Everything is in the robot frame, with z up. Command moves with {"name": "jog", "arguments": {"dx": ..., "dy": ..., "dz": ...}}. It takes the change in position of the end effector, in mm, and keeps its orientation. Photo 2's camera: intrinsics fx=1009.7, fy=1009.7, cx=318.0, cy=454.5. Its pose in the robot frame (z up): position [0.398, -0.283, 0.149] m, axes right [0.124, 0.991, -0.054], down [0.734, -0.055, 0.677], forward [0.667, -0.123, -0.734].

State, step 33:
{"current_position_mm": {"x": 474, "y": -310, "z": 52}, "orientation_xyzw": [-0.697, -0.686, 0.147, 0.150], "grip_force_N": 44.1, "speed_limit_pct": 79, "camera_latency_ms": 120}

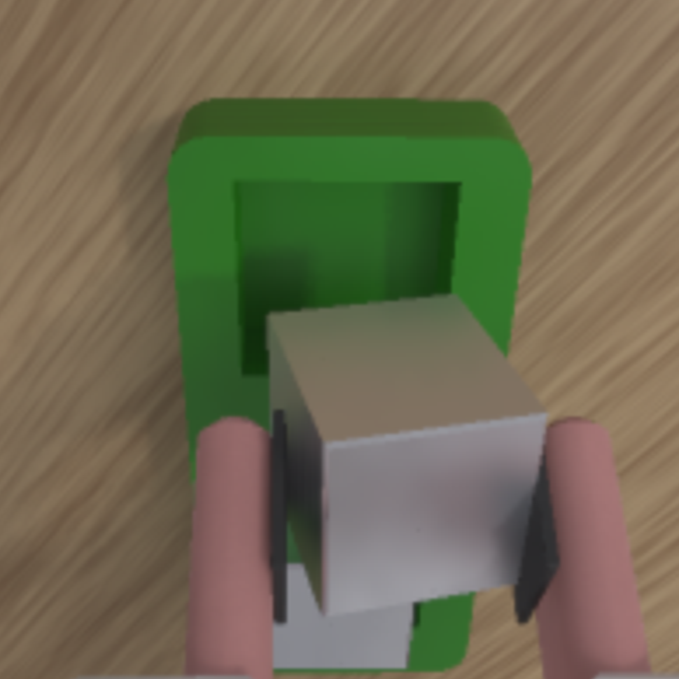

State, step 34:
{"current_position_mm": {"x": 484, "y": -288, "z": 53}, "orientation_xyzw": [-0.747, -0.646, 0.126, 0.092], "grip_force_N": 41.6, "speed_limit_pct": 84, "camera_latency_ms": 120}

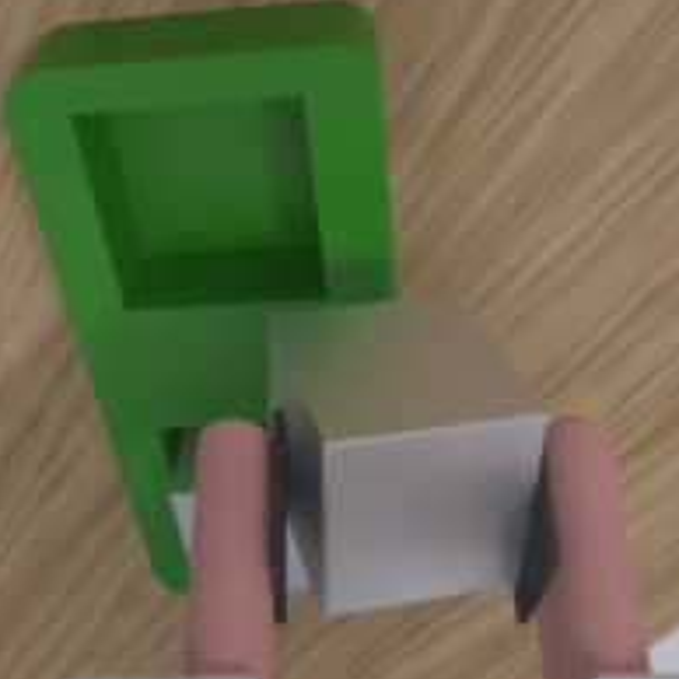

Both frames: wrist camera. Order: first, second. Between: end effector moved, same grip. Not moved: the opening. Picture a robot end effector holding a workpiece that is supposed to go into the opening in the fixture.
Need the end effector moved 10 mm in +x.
{"name": "jog", "arguments": {"dx": 10, "dy": 0, "dz": 0}}
